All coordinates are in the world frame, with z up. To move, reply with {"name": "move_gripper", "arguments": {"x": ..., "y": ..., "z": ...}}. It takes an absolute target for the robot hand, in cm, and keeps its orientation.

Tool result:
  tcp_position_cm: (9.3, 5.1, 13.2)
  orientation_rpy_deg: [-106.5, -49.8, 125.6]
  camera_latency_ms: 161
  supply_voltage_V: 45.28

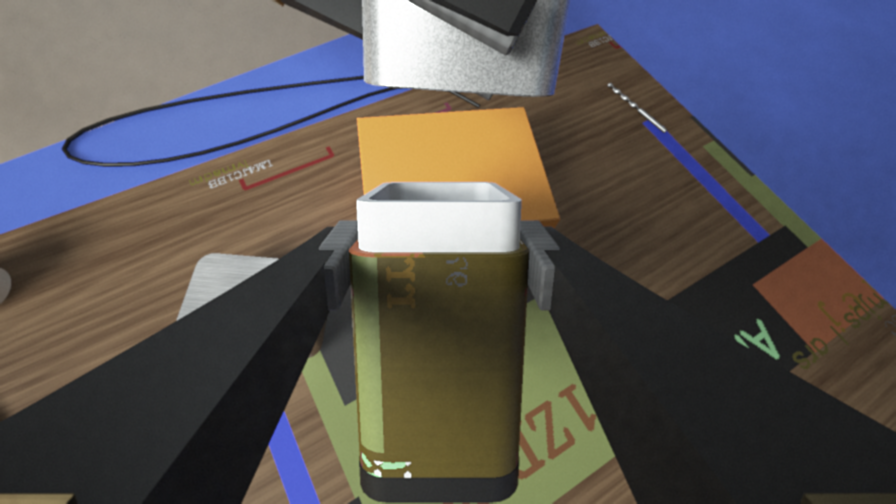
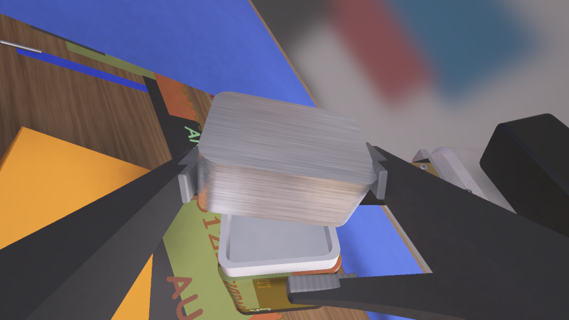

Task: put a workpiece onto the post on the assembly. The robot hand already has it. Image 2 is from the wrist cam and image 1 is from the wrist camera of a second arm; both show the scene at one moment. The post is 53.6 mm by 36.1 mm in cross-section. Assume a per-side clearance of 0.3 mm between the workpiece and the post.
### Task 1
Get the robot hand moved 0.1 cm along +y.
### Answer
{"name": "move_gripper", "arguments": {"x": 9.3, "y": 5.2, "z": 13.2}}
